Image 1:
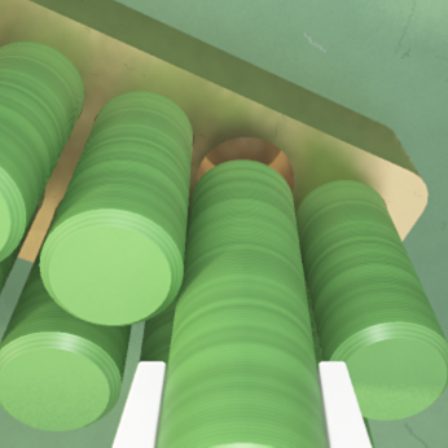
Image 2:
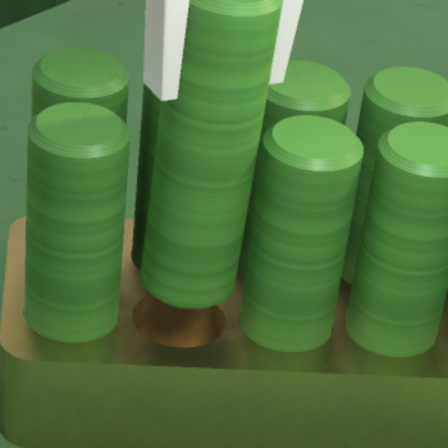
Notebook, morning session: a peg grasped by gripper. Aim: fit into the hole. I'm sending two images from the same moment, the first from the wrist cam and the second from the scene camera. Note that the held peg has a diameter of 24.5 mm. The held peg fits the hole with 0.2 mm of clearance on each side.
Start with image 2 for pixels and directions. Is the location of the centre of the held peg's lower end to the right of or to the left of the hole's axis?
Right
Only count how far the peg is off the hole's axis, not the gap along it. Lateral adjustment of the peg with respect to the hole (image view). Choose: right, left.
Left
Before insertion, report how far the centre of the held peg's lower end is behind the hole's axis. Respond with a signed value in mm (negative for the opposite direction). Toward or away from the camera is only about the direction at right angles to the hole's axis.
0.7
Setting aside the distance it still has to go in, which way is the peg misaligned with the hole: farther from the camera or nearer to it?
Farther
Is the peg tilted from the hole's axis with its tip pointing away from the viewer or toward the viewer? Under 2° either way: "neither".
neither
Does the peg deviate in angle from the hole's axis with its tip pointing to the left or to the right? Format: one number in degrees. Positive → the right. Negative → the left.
-2
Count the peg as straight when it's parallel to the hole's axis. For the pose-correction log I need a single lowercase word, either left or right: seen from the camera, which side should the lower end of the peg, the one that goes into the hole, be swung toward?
right
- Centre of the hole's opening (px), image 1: (245, 181)
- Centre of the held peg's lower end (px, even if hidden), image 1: (242, 201)
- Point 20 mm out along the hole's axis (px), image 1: (249, 223)
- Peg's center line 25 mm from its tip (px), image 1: (242, 261)
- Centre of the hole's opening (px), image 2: (179, 318)
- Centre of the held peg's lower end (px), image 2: (186, 285)
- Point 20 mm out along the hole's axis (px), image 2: (185, 255)
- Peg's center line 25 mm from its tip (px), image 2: (198, 203)
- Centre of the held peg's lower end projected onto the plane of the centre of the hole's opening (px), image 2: (183, 317)
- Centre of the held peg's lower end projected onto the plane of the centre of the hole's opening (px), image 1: (240, 181)
